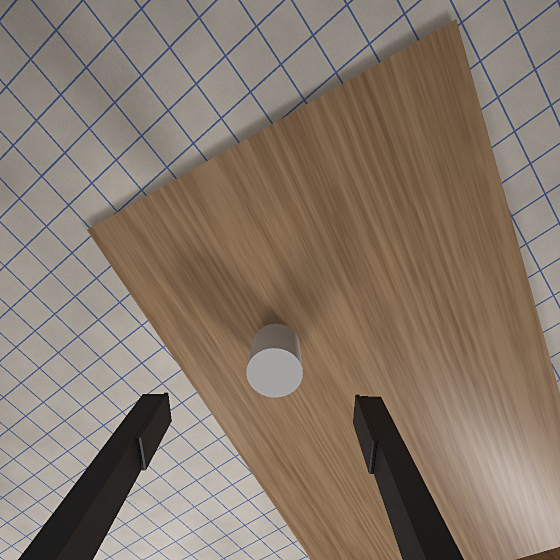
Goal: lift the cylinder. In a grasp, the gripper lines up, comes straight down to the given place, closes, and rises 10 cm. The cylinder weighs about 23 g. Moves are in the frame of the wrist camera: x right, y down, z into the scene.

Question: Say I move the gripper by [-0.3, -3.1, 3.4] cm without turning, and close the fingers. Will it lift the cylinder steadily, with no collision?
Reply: No.

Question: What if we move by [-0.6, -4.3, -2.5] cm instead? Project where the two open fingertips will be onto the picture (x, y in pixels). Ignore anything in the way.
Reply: [128, 322] and [355, 324]

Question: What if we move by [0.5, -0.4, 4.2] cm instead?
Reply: [205, 367] and [343, 369]

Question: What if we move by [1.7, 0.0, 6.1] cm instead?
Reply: [230, 365] and [353, 366]

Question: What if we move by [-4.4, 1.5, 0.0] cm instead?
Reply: [77, 439] and [260, 441]

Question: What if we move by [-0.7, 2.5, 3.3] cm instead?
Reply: [181, 422] and [327, 423]

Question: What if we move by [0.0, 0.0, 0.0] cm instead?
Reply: [170, 406] and [353, 409]

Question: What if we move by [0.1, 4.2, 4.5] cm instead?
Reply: [200, 438] and [335, 440]
